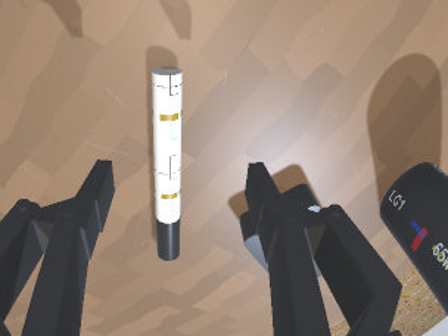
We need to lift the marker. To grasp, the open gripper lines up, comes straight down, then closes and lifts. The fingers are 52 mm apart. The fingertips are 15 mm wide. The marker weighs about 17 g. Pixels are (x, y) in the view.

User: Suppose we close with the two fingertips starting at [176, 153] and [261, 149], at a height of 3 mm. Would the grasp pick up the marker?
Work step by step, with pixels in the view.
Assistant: Way in: a finger hits the marker at [166, 154].
Answer: No.
